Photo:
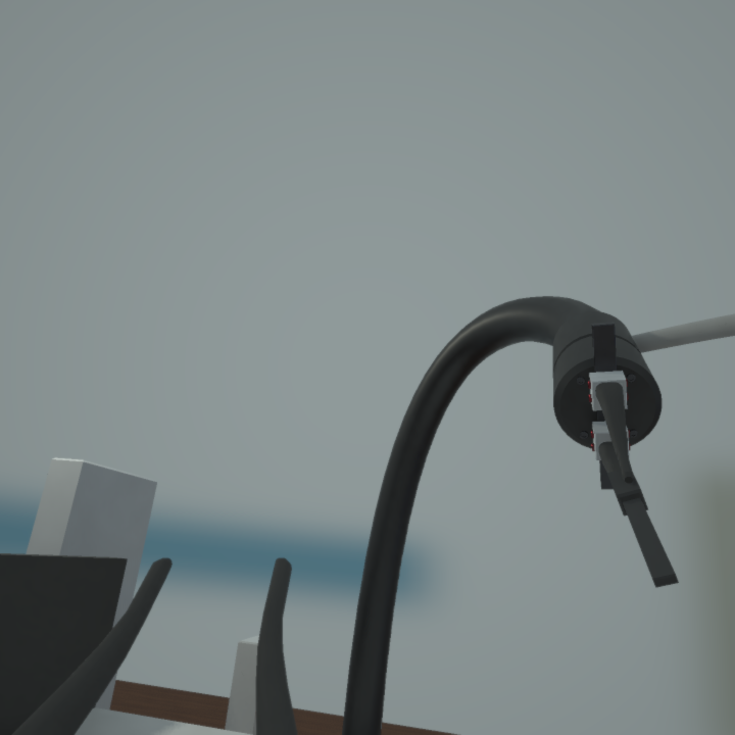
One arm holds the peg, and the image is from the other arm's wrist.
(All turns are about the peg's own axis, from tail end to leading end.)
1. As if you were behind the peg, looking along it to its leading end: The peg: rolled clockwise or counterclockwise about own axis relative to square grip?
Clockwise

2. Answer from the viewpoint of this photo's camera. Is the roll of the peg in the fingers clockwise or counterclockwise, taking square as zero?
Counterclockwise

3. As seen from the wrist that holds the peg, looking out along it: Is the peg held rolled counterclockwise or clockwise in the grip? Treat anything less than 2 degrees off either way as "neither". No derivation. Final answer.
Clockwise
